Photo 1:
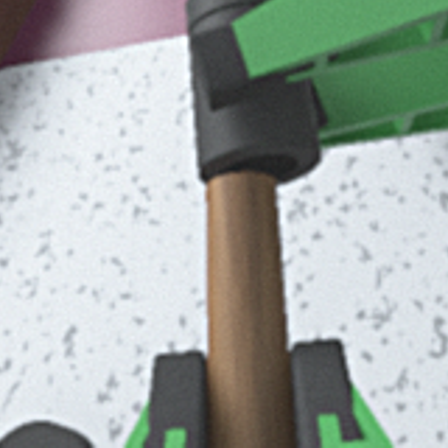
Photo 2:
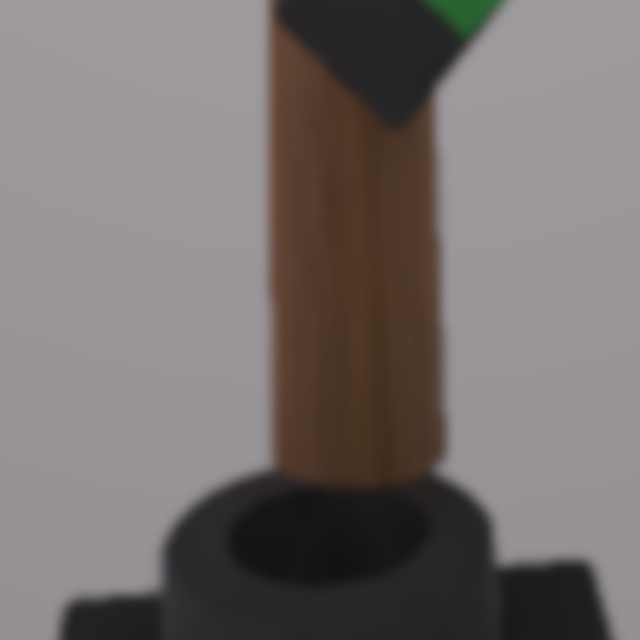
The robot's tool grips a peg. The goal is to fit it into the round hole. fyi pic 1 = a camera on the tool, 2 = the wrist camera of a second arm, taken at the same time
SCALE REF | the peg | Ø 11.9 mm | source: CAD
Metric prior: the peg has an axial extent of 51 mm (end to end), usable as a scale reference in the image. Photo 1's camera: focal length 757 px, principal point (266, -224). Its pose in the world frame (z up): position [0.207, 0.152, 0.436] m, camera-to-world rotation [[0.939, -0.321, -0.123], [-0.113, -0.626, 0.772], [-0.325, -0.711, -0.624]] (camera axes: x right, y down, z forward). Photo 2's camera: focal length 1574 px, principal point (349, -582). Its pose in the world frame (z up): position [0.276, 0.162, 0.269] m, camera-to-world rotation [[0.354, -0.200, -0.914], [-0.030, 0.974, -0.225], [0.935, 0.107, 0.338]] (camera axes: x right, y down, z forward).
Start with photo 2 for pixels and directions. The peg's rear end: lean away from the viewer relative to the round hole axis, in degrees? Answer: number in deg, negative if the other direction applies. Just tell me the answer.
4

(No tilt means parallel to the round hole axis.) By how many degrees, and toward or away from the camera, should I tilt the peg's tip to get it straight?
4 degrees, away from the camera.
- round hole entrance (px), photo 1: (260, 169)
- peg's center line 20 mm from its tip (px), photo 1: (248, 335)
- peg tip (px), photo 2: (359, 451)
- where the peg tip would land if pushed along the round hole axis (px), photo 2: (361, 501)
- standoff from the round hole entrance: 3 mm
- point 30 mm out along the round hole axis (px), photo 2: (305, 37)
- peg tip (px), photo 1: (241, 187)

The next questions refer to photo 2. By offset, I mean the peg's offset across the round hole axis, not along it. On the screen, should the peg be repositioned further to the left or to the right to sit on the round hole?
It should be repositioned further to the left.

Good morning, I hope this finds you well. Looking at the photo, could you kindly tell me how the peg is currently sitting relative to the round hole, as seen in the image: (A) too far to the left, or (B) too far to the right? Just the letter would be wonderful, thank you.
B
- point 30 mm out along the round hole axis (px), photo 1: (289, 395)
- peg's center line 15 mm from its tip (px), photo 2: (354, 205)
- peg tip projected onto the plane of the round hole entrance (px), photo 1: (239, 168)

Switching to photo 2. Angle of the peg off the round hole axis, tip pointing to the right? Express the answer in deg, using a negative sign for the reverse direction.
-2
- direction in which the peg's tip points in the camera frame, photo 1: [-0.07, -0.67, 0.74]
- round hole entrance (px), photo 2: (327, 531)

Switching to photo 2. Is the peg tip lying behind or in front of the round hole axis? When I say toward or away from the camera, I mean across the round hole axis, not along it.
behind

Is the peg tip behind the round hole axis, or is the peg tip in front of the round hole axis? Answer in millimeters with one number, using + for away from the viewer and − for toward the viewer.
4
